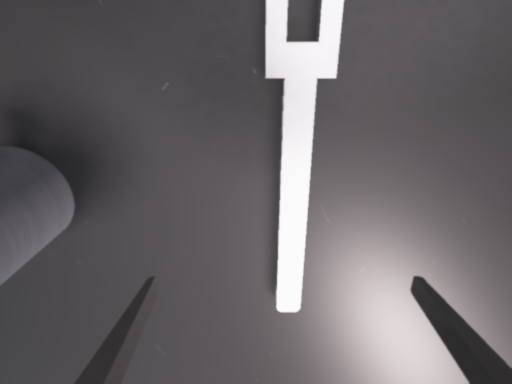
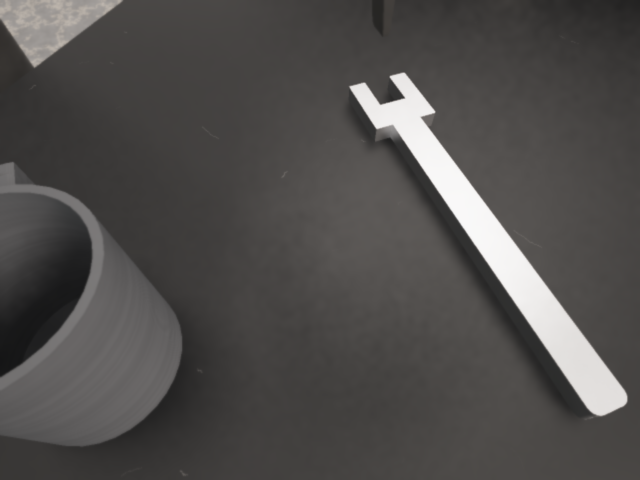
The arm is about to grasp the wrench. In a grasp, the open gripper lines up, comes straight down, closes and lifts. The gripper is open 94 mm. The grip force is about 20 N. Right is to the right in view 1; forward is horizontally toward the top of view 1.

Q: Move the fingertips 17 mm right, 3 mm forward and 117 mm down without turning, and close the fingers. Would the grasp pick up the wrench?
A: Yes.
